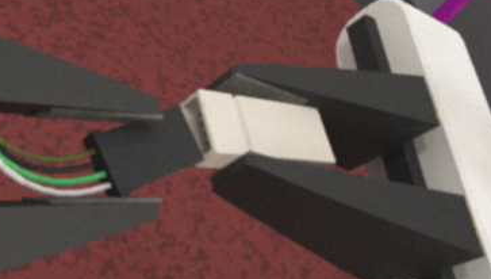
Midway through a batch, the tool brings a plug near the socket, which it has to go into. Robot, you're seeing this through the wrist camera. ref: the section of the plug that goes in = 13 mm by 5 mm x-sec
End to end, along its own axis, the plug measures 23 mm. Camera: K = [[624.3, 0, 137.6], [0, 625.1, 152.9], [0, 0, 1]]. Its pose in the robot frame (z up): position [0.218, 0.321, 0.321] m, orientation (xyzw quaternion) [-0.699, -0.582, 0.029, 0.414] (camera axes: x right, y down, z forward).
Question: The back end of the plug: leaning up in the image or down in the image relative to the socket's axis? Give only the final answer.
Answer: down
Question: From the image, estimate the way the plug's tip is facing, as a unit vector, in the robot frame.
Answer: [-0.26, 0.94, 0.21]
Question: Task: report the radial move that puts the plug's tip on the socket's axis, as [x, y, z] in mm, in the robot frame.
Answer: [-1.4, 0.1, 1.2]
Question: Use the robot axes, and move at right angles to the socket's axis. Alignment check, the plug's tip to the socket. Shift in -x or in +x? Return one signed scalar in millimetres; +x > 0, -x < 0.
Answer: -1
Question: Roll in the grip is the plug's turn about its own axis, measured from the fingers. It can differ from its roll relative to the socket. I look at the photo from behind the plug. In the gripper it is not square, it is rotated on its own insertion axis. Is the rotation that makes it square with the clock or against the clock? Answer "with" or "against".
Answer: with
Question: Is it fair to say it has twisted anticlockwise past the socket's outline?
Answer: No
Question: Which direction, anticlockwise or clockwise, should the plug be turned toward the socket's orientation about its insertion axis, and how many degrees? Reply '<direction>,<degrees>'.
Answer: anticlockwise,7
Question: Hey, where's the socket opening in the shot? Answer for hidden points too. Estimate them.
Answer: [196, 127]
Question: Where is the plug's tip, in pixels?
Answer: [186, 135]
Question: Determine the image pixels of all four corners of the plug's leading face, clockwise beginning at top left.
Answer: [169, 112], [180, 104], [205, 158], [193, 165]
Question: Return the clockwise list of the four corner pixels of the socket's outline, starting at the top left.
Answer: [182, 107], [196, 96], [211, 149], [196, 159]
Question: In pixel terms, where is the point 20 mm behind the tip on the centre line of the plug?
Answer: [111, 164]
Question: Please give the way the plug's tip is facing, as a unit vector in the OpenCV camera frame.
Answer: [0.80, -0.31, 0.52]
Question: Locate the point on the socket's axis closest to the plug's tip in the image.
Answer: [187, 126]
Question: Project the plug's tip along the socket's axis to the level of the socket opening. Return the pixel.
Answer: [195, 135]
